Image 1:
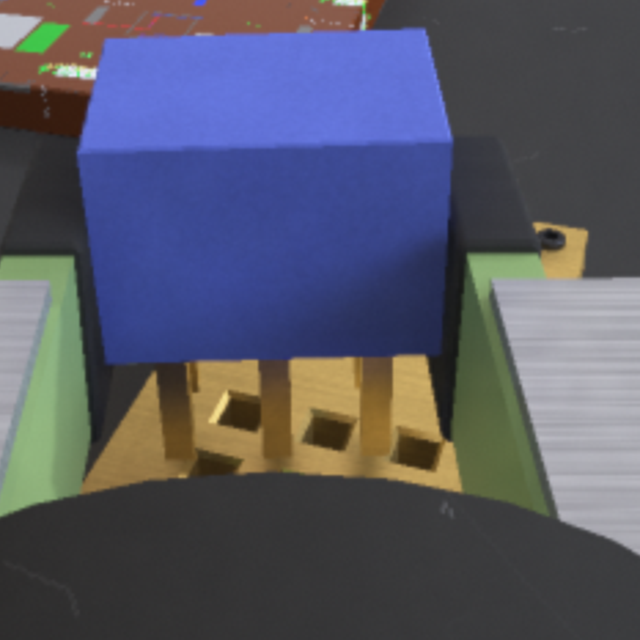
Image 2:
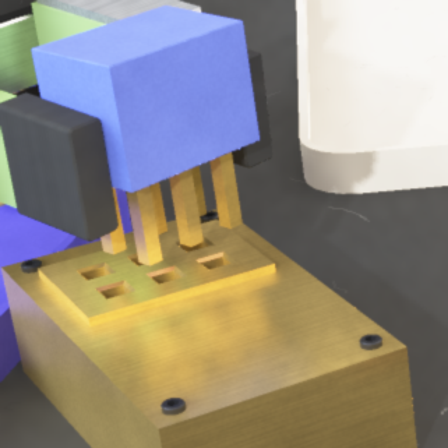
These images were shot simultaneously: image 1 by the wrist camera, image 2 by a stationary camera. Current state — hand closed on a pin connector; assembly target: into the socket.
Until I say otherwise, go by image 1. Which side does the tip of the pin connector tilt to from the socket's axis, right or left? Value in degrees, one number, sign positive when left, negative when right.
-1
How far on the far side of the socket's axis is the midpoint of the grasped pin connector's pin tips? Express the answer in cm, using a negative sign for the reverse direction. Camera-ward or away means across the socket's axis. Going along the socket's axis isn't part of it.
+0.2
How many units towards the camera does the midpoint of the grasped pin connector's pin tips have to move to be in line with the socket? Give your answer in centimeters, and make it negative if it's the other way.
+0.2
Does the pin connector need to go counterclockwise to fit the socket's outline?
No
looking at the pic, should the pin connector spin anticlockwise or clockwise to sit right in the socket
clockwise
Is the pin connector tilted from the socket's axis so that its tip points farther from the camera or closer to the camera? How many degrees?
Farther, 1 degree
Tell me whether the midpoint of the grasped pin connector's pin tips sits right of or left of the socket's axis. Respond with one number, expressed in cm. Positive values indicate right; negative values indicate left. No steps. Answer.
-0.5
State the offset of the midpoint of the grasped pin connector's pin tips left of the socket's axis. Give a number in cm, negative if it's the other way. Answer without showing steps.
+0.5
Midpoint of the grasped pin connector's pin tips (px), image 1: (277, 413)
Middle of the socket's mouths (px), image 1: (313, 460)
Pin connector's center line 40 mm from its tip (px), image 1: (266, 146)
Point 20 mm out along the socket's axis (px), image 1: (312, 338)
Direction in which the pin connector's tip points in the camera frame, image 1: [0.03, 0.83, 0.55]
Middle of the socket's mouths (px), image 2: (156, 266)
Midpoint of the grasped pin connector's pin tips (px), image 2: (173, 237)
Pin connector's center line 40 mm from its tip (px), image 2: (144, 68)
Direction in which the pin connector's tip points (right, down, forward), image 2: [0.03, 0.88, 0.47]
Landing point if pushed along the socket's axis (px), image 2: (177, 261)
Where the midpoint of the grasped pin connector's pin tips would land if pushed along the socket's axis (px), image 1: (278, 448)
